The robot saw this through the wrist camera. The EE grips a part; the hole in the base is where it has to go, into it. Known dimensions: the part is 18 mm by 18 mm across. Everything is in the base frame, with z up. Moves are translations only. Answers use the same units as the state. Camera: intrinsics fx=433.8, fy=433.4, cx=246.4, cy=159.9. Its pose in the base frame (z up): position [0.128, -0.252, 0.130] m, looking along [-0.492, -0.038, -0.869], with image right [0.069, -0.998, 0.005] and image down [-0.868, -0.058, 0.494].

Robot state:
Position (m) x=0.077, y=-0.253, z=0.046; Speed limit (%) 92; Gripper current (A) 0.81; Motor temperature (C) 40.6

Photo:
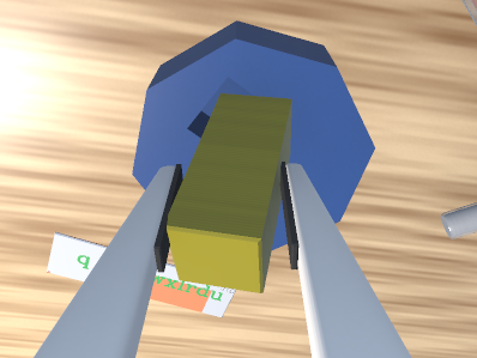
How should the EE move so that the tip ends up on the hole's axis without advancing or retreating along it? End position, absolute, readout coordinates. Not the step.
x=0.074, y=-0.247, z=0.046

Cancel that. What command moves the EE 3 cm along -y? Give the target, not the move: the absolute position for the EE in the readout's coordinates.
x=0.077, y=-0.283, z=0.046
